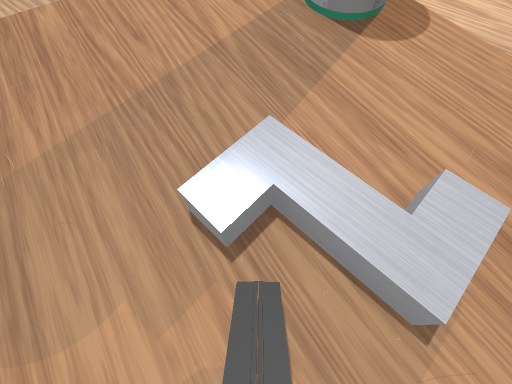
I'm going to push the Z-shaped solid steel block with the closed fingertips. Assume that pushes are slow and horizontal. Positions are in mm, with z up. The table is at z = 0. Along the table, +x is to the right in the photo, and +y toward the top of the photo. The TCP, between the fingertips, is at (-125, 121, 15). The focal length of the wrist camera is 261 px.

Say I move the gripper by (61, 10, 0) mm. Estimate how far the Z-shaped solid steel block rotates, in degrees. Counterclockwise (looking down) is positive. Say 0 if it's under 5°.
18

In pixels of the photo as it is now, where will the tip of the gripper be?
(419, 266)

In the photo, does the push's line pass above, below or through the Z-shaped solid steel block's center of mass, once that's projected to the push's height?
Below it

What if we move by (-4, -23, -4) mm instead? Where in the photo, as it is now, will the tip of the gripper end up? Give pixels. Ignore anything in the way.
(245, 368)

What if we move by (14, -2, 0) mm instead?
(296, 298)

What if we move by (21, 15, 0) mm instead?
(311, 252)
